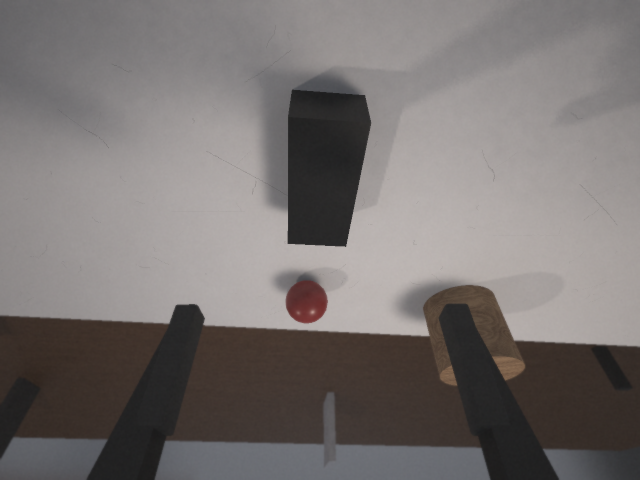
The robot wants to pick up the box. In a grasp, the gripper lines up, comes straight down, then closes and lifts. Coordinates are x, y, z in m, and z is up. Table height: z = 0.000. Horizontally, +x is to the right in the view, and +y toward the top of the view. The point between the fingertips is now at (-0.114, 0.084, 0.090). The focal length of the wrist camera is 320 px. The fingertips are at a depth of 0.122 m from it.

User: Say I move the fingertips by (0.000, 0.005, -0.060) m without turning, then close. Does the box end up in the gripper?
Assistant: No

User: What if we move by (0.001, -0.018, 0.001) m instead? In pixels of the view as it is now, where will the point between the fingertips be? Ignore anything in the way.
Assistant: (323, 336)

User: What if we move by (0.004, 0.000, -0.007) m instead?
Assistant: (332, 296)

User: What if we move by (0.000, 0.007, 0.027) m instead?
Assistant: (321, 378)

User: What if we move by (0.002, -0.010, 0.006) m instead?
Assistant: (327, 338)
